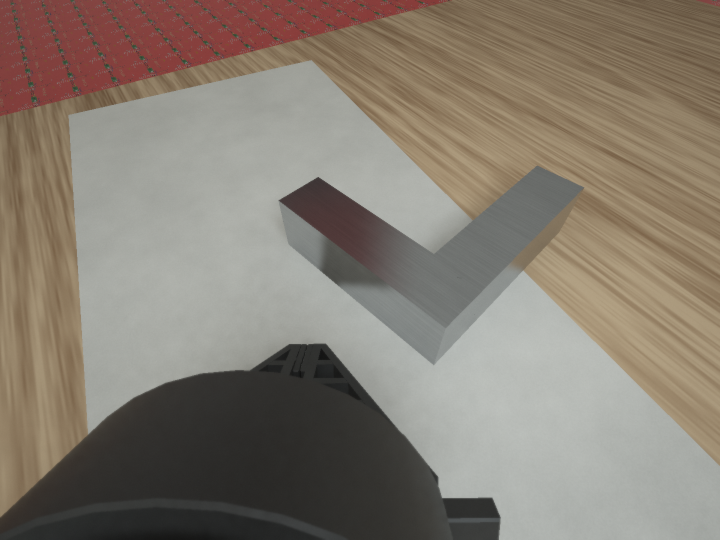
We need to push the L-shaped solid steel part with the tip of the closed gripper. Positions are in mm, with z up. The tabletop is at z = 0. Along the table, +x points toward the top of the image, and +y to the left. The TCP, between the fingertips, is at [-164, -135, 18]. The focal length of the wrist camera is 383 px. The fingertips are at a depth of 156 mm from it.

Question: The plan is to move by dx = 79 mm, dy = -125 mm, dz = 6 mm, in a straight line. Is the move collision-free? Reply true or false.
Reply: false

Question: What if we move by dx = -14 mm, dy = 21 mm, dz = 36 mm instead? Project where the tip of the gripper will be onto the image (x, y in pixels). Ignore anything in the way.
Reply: [224, 349]

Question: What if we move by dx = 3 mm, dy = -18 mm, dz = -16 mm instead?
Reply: [354, 369]

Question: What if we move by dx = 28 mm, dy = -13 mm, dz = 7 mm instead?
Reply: [342, 293]
